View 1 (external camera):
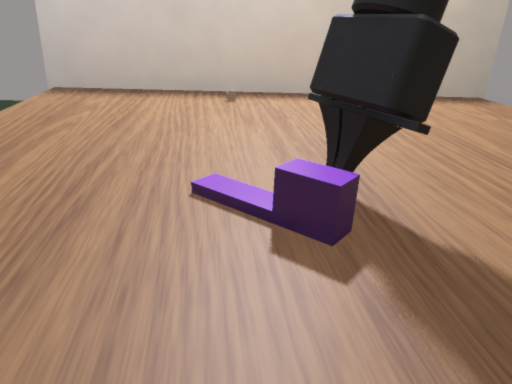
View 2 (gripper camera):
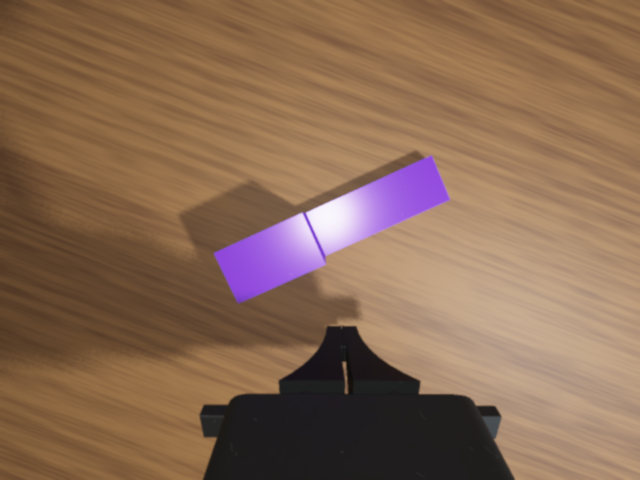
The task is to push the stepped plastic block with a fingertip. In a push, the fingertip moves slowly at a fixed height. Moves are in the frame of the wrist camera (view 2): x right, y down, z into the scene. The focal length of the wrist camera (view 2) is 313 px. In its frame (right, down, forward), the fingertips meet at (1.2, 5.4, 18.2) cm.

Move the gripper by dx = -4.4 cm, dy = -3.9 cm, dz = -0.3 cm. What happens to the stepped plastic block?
It slides, and turns clockwise by about 15° (seen from above).
